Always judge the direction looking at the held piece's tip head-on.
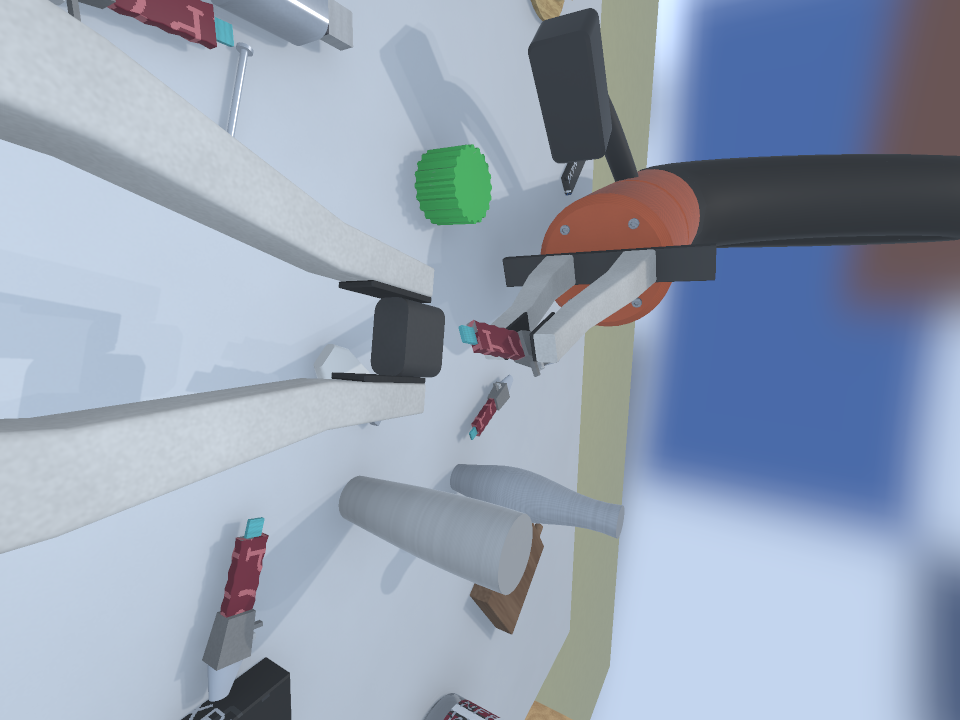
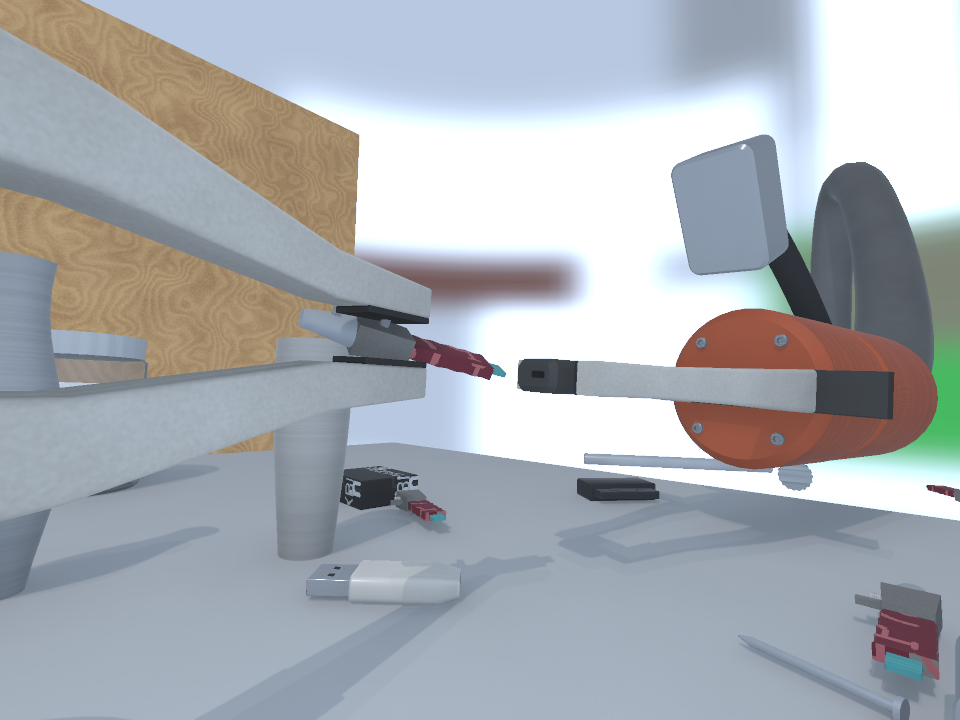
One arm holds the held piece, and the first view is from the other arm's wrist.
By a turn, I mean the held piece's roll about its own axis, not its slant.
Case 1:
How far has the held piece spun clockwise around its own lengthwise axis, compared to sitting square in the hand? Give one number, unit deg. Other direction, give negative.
-25
